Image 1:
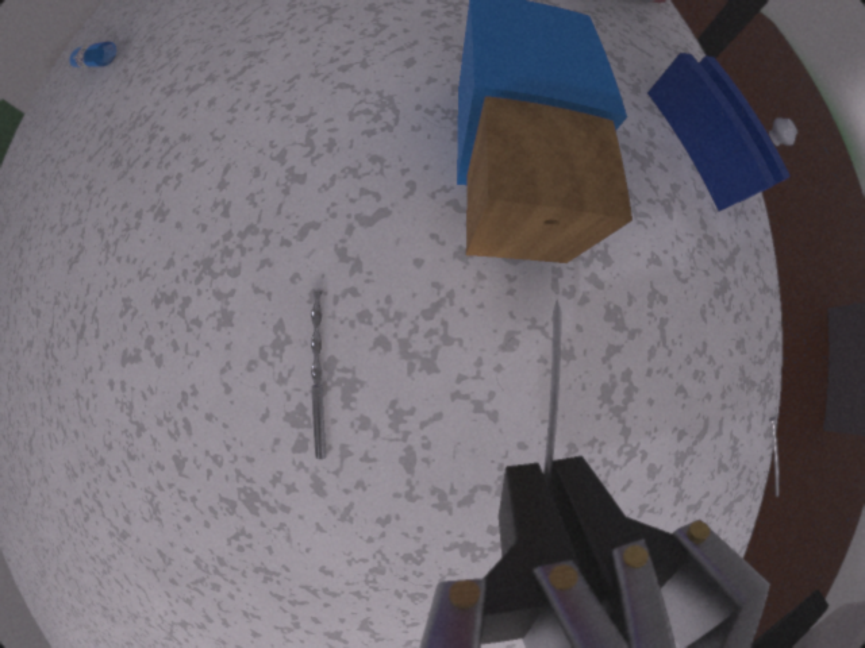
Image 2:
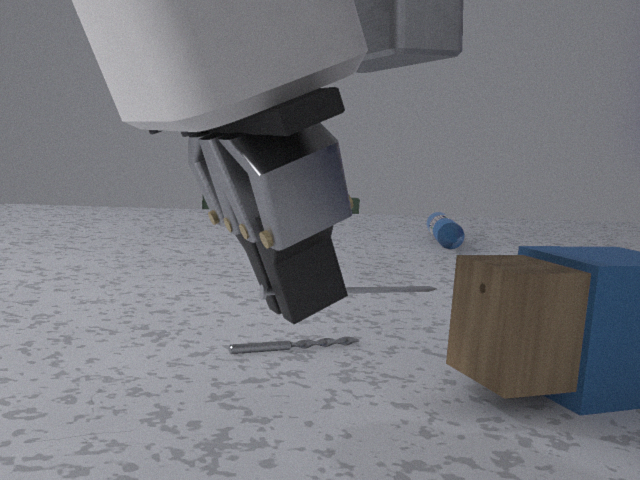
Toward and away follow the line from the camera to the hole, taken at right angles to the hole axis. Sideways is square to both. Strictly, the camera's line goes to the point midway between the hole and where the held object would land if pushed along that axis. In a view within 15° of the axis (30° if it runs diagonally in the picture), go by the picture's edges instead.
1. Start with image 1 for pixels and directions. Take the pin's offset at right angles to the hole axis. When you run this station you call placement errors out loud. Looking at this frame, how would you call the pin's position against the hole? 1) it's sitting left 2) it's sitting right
2
